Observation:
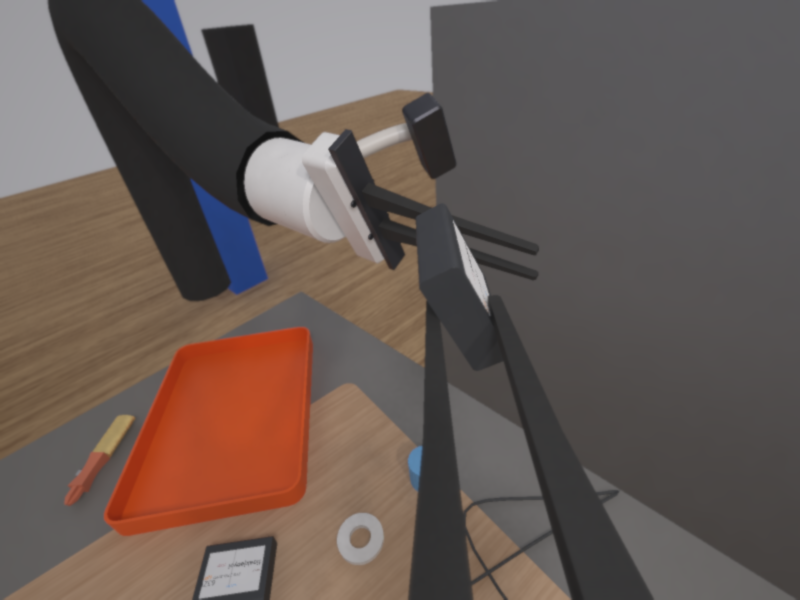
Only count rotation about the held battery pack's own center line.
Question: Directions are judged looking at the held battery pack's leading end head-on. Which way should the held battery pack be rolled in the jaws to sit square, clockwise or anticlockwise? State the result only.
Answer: Anticlockwise
